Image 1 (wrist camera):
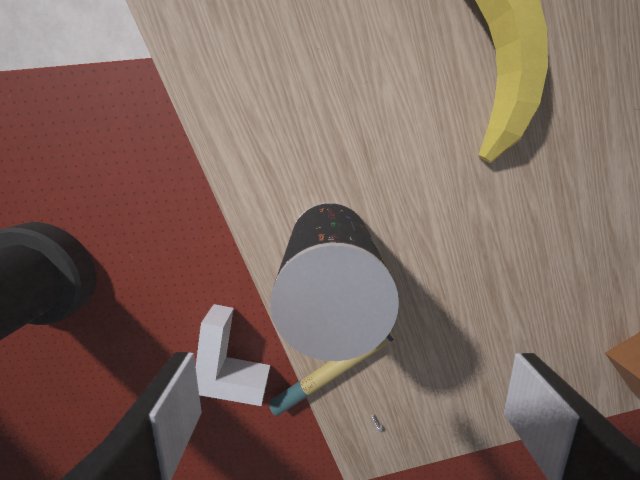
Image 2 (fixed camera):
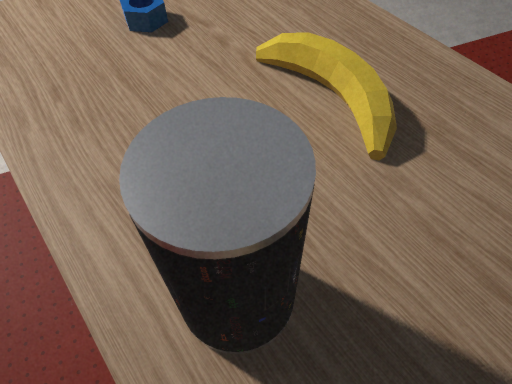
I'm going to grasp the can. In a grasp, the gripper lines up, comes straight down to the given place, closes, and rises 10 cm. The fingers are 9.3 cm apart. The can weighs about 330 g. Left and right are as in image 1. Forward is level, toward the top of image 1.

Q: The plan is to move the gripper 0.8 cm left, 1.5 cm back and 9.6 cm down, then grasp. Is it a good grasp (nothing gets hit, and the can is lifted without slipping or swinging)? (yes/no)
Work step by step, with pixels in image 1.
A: Open fingertips: (247, 290) and (403, 290)
Their height above the table: 9.5 cm
Way in: clear.
The fingers overlap it by 2.7 cm from their tips.
Width at the pads: 6.5 cm
Once gripped, the pads press on it head-on.
Weight: about 330 g
Center of mass: (331, 264), 0.4 cm horizontally from the middle of where it's gripped
The pads can hold that.
Answer: yes

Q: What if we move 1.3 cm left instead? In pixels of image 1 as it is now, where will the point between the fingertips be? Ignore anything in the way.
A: (309, 383)

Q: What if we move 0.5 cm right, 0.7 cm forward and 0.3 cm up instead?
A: (373, 372)

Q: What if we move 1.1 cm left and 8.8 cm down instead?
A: (318, 272)

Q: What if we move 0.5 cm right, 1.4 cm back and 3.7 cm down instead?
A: (357, 350)

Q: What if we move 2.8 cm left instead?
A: (258, 383)

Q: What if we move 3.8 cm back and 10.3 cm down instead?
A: (336, 320)

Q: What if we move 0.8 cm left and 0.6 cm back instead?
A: (325, 399)
